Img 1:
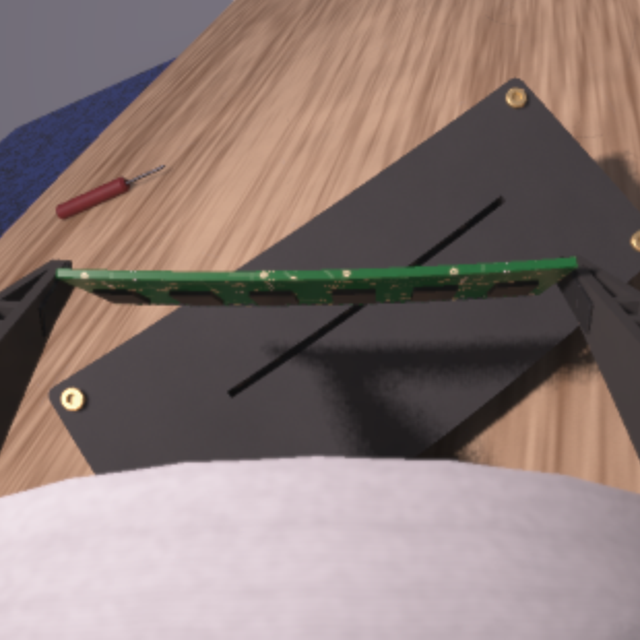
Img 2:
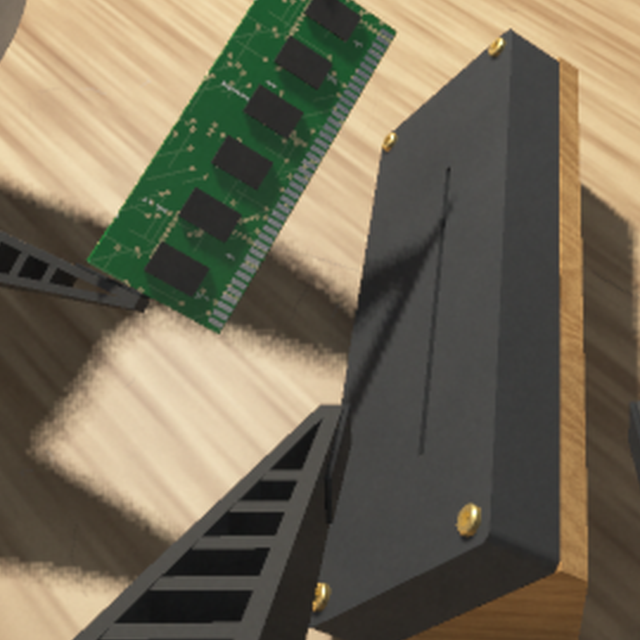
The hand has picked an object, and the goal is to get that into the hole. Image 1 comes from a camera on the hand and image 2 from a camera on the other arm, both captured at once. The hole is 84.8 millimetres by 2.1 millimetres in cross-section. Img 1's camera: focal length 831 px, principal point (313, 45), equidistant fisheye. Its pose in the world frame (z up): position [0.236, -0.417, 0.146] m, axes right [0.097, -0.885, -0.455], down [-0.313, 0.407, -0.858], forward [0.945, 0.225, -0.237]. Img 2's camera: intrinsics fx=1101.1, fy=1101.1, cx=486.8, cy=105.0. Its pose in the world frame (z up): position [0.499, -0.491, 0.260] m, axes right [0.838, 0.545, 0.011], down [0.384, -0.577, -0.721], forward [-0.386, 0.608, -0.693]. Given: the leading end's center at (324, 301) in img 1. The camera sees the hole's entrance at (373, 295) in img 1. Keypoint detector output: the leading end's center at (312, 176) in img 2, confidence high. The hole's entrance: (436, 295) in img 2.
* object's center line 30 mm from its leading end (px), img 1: (313, 278)
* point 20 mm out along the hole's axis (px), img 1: (379, 276)
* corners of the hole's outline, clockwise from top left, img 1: (231, 388), (497, 198), (502, 204), (236, 395)
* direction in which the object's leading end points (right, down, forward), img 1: [0.07, 0.42, 0.91]
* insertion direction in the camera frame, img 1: [0.00, 0.49, 0.87]
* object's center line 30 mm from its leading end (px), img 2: (204, 108)
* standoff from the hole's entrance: 39 mm
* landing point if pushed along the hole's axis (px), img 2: (439, 246)
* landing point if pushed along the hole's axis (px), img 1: (323, 334)

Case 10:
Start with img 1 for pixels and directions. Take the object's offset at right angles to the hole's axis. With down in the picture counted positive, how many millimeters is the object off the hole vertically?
9 mm

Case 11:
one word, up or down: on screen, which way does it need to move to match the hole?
up

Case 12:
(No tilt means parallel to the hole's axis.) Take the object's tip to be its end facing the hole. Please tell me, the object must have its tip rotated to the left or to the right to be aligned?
To the left.

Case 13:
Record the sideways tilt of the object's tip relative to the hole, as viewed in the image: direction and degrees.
Right, 3.9°

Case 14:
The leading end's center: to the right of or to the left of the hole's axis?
left

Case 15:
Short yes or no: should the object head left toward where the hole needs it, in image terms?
No

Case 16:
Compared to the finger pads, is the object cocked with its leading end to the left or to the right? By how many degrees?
right, 3.9 deg

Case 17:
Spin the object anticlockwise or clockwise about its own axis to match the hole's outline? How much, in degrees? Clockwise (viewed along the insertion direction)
anticlockwise, 35.3 deg

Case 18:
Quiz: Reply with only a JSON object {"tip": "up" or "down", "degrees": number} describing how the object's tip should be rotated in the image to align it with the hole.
{"tip": "down", "degrees": 4.6}

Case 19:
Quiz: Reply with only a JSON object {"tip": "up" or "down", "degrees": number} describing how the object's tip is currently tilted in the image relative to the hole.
{"tip": "up", "degrees": 4.6}

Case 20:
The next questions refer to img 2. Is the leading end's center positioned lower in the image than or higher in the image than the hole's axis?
higher
